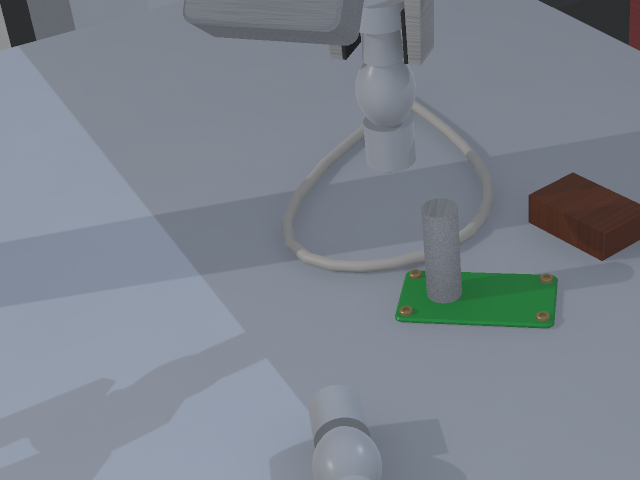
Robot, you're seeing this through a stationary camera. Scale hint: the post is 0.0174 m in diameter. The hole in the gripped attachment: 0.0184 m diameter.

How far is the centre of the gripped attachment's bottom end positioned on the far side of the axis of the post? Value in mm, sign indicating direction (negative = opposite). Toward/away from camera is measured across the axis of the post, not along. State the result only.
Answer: 18.2
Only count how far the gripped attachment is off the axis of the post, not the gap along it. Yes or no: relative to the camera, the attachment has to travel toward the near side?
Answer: Yes
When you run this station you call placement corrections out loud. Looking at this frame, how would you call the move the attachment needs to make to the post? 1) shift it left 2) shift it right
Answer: 2
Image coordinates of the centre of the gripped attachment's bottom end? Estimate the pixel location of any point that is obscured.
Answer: (391, 160)
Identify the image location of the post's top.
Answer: (439, 207)
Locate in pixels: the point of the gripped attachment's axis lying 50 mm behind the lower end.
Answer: (383, 65)
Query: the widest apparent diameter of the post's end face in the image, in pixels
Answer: 36 px
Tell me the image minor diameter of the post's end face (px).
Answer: 19 px
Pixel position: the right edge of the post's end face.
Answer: (457, 206)
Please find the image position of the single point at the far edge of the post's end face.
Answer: (438, 198)
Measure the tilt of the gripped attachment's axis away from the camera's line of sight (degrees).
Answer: 61.0°
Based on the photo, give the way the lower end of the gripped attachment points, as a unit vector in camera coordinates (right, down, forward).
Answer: [0.10, 0.84, 0.54]
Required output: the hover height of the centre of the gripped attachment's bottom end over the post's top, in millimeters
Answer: 17.7 mm
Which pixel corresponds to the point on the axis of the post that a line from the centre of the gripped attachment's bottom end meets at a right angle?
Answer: (437, 175)
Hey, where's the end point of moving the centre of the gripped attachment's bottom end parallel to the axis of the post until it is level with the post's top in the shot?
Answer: (393, 191)
